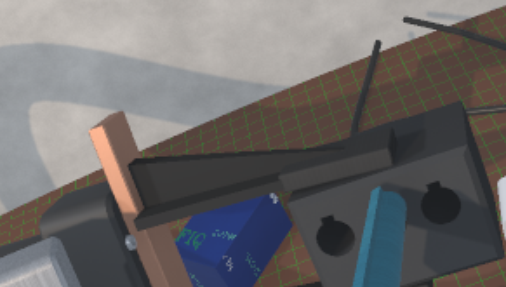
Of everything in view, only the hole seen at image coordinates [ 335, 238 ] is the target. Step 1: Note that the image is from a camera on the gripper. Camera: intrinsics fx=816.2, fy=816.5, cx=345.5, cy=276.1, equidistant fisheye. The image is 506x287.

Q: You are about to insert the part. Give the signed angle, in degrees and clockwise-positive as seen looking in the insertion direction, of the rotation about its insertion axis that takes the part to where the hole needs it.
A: +10.3°

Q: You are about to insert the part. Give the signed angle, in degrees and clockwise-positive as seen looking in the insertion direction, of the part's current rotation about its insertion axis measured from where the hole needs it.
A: -10.3°

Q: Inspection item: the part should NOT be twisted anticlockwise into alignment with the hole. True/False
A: True

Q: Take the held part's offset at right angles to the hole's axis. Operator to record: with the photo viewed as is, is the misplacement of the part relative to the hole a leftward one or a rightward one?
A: Rightward

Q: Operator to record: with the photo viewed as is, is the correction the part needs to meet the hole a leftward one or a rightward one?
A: Leftward

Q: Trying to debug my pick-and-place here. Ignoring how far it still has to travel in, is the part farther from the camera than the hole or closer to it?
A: Closer

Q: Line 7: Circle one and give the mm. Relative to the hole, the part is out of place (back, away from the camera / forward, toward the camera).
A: Forward, toward the camera, 14.9 mm
